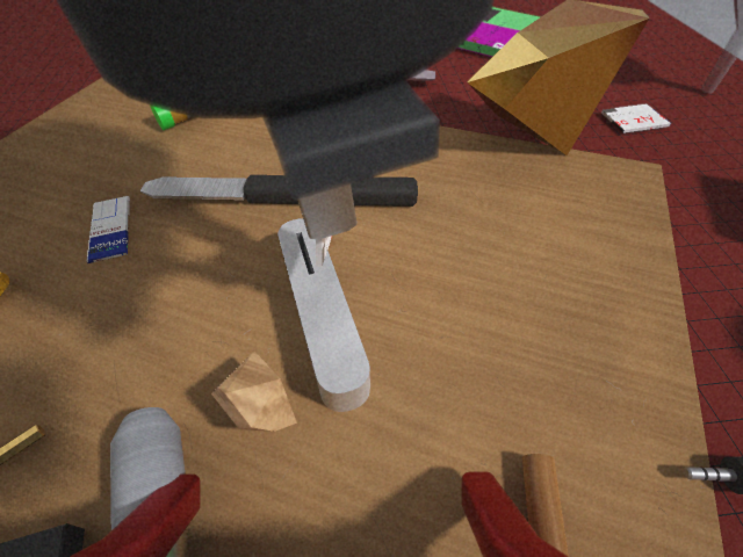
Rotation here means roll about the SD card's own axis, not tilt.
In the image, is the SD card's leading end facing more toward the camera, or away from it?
Away

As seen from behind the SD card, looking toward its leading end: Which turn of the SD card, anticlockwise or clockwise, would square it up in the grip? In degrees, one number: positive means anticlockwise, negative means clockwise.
+28
